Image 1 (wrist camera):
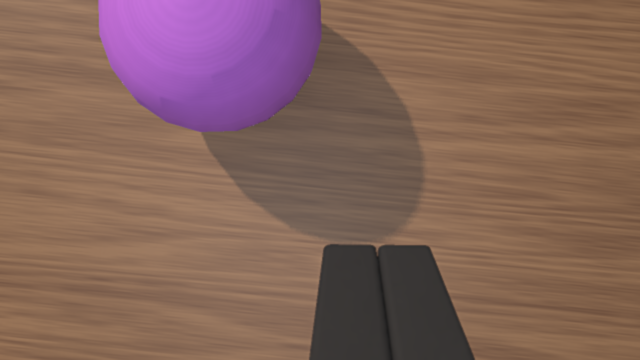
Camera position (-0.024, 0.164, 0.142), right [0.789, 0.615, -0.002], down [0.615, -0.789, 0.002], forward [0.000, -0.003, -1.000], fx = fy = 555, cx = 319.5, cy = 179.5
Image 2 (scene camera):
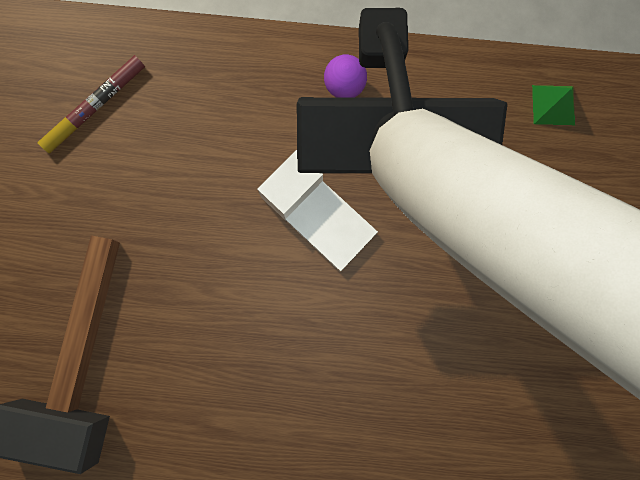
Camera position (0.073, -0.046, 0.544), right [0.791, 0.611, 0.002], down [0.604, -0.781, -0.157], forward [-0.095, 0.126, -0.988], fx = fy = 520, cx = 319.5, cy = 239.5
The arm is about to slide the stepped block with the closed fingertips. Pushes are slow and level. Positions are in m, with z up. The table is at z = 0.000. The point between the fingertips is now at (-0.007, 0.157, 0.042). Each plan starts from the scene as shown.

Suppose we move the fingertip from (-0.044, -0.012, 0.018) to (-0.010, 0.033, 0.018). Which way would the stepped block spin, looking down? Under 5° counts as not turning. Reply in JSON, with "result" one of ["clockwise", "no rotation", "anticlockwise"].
{"result": "anticlockwise"}

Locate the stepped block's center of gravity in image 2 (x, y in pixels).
(306, 201)

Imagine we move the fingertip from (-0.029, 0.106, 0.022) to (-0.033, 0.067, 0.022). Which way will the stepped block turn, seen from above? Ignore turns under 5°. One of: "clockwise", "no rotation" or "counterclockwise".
counterclockwise

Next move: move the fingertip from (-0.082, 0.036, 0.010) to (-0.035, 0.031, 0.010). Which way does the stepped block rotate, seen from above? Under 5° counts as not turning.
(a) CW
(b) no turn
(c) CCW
c

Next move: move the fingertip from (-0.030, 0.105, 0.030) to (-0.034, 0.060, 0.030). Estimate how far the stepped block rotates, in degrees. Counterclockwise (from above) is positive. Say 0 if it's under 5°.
20

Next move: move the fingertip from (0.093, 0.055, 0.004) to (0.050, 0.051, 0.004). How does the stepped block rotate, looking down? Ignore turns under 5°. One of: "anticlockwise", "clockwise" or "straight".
straight

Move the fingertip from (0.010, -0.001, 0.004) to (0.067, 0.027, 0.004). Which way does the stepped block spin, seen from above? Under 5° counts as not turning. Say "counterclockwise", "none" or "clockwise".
counterclockwise

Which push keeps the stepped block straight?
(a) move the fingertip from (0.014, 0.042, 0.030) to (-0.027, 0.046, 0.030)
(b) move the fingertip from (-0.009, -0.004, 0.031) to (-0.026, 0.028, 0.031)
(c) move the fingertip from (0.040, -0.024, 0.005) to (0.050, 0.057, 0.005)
(a)
